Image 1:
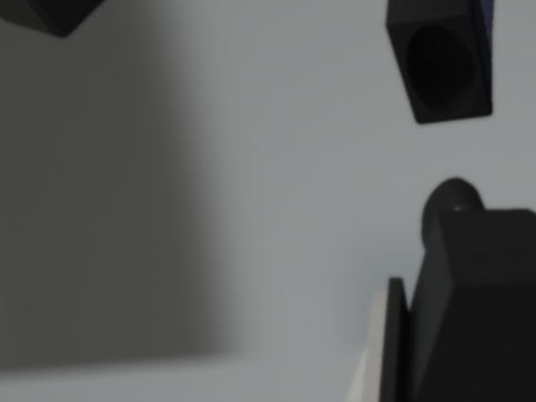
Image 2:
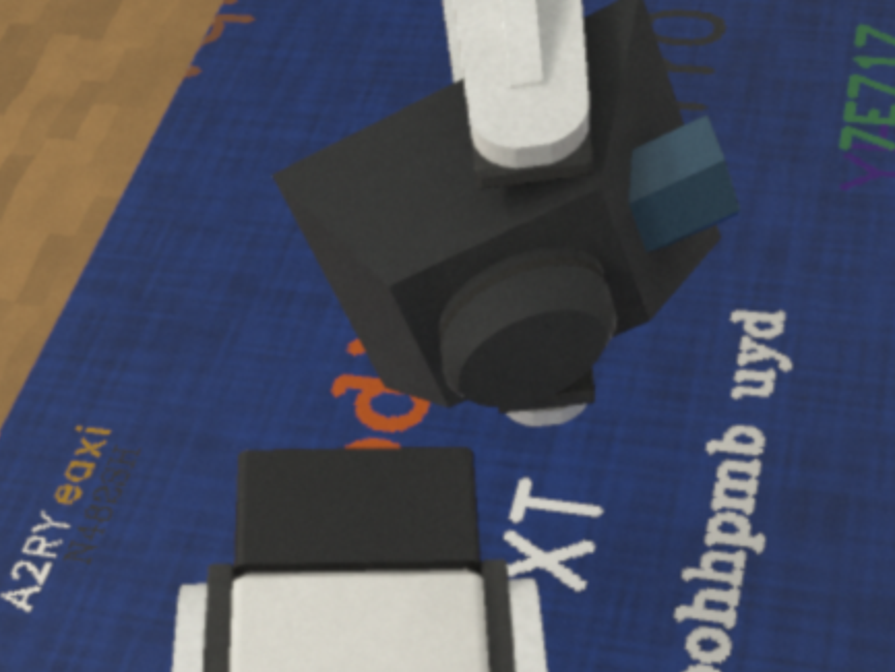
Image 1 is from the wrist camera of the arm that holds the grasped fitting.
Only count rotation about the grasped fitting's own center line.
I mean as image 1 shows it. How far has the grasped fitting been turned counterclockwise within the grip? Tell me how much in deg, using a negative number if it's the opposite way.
-17
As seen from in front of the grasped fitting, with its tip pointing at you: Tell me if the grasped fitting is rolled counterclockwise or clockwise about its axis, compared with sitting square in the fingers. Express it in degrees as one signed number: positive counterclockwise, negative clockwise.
17
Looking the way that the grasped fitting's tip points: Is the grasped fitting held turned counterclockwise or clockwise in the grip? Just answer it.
clockwise
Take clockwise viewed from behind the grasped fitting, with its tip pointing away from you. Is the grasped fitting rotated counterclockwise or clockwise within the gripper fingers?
clockwise
